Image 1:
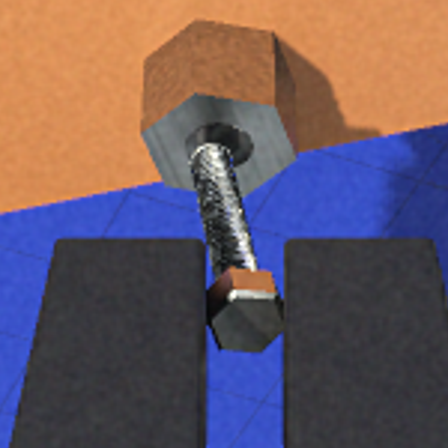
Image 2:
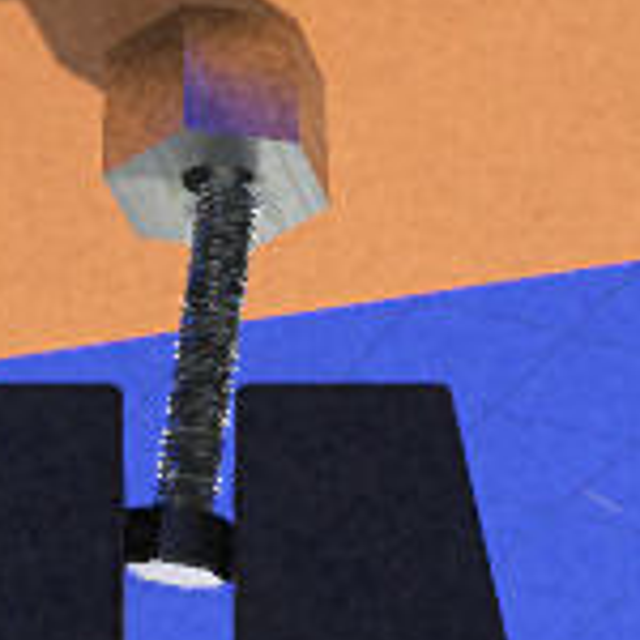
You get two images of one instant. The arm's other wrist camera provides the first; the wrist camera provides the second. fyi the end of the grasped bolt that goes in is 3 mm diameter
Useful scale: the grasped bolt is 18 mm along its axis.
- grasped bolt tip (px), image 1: x=210, y=160
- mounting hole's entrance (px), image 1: x=219, y=146
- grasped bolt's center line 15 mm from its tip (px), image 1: x=241, y=294
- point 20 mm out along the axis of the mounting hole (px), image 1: x=215, y=388
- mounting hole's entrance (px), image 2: x=216, y=191
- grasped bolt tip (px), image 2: x=229, y=191
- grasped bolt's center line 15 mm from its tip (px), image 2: x=184, y=506
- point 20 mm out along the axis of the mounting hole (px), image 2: x=220, y=584
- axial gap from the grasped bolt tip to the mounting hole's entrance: 0.5 mm
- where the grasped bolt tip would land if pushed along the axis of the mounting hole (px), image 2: x=229, y=182
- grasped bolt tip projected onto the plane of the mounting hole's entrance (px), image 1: x=210, y=154
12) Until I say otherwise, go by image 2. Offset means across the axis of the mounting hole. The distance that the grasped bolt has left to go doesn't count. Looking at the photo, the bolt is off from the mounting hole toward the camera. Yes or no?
Yes
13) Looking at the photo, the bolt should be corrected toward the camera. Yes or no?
No
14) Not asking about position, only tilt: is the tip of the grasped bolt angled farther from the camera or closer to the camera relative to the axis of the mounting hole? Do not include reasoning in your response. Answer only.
closer
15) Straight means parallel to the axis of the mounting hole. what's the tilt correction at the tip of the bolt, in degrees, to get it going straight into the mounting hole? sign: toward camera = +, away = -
-14°
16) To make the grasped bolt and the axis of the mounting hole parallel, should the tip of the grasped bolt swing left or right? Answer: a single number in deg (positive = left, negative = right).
9
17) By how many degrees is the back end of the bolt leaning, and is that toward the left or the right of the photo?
9°, toward the left.
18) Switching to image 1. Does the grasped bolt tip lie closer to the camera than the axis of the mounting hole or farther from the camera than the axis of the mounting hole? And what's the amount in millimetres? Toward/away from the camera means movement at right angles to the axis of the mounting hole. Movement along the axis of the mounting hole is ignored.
farther, 0.8 mm
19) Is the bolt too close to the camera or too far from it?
Too far
